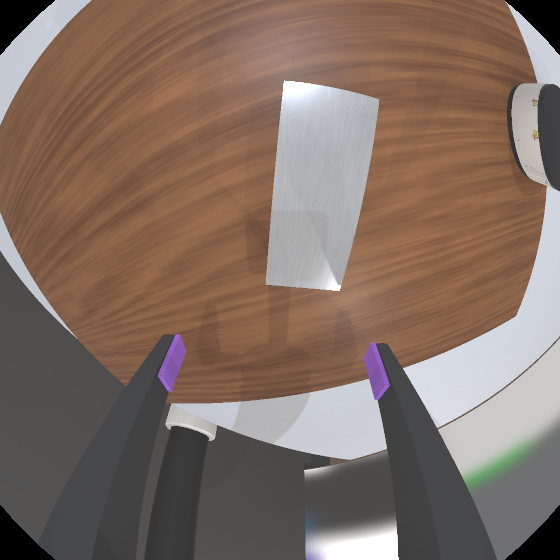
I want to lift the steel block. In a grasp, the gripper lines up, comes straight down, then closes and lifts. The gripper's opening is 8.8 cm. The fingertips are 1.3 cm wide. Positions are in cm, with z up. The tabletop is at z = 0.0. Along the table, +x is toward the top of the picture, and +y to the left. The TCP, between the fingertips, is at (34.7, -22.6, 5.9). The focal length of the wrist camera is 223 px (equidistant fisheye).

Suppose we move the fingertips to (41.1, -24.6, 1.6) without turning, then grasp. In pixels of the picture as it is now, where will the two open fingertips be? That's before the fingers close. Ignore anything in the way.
(225, 181) and (399, 196)

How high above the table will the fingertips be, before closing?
1.6 cm

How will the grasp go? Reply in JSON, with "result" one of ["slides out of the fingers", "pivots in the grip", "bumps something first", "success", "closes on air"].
{"result": "success"}

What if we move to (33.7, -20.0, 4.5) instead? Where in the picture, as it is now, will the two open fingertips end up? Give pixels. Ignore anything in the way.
(155, 332) and (308, 344)

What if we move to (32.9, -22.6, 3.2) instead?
(205, 328) and (348, 334)

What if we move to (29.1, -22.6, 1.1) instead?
(222, 343) and (333, 348)

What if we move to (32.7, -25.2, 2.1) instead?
(247, 321) and (378, 323)
